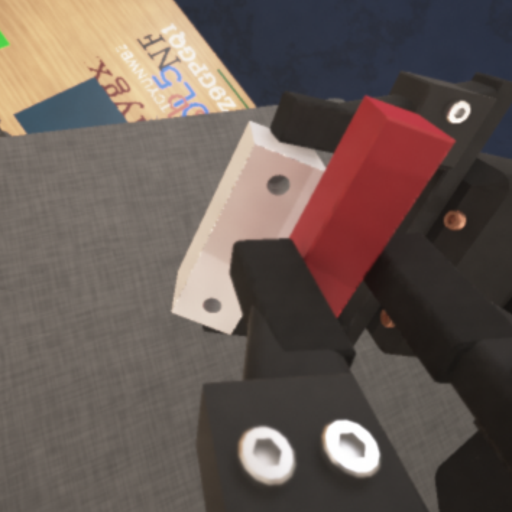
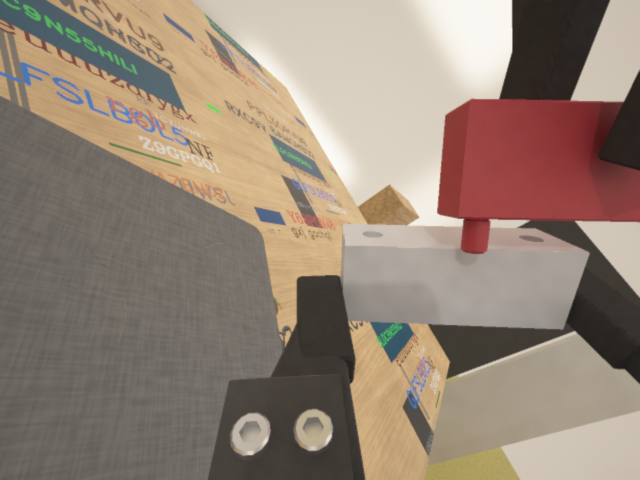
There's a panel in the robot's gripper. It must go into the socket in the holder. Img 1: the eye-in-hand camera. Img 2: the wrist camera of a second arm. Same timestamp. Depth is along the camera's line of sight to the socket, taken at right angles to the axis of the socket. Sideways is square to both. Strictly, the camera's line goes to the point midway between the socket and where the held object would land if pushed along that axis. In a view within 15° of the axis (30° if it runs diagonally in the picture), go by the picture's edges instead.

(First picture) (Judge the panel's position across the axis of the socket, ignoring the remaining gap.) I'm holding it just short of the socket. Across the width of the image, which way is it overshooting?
To the right.
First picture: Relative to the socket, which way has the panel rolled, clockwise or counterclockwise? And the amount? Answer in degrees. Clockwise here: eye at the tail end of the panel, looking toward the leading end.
counterclockwise, 3°
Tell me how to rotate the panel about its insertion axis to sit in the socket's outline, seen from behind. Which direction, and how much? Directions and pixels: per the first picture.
Clockwise, 3 degrees
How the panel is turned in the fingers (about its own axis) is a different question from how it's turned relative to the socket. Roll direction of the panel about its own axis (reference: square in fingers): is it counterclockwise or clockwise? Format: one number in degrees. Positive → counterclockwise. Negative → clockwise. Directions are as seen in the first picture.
-18
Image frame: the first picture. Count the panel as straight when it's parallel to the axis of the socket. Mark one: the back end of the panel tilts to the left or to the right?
left
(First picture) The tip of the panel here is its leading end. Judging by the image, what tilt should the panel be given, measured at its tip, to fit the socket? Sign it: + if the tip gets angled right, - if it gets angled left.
-8°
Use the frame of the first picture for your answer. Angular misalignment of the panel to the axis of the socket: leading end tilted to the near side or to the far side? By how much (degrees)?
far side, 6°
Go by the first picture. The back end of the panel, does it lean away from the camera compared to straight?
No
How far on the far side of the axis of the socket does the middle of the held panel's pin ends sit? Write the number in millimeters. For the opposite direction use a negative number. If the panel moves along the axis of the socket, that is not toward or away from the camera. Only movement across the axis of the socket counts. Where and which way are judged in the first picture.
-7.4
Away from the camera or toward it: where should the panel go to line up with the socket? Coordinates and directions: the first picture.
Away from it
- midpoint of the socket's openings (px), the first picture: (242, 250)
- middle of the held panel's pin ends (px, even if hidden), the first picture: (324, 205)
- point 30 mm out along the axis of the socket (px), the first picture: (249, 342)
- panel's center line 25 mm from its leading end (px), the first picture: (333, 261)
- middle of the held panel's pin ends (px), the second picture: (566, 253)
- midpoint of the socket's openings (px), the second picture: (451, 236)
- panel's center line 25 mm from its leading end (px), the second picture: (588, 121)
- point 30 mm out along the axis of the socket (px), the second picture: (475, 96)
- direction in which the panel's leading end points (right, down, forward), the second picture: [-0.02, 0.99, 0.17]
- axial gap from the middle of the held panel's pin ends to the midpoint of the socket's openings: 0.5 mm
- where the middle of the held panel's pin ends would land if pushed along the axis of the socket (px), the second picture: (565, 256)
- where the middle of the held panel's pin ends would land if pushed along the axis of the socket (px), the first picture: (323, 203)
